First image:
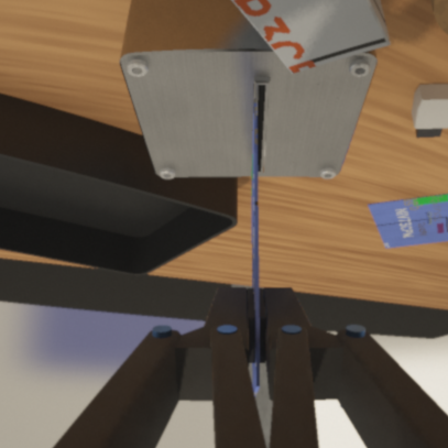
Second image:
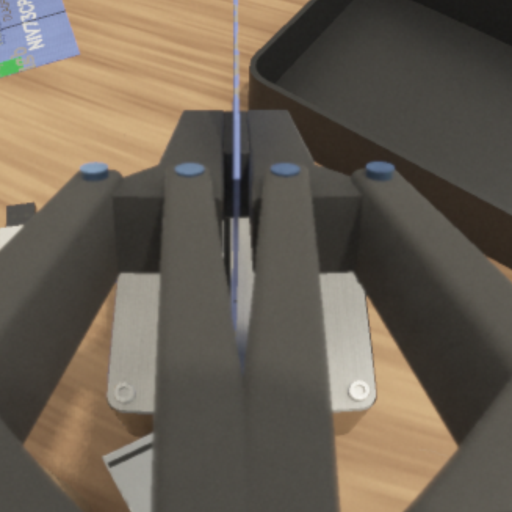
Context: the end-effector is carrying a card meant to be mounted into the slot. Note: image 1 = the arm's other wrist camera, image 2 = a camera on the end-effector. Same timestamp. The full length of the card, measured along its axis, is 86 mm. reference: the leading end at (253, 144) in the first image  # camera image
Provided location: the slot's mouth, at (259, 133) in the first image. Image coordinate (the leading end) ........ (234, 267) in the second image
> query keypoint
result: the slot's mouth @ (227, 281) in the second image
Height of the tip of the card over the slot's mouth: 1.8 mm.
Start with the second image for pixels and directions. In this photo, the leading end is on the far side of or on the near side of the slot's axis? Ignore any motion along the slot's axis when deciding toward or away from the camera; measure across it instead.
Far side
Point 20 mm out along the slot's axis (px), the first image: (260, 184)
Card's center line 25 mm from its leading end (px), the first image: (254, 207)
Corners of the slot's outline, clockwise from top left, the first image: (258, 84), (265, 84), (260, 171), (255, 171)
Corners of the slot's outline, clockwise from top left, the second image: (223, 204), (230, 204), (231, 368), (223, 368)
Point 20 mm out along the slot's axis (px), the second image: (226, 250)
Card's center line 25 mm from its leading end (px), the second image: (234, 225)
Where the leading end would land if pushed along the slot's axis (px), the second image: (234, 269)
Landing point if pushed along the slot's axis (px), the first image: (253, 139)
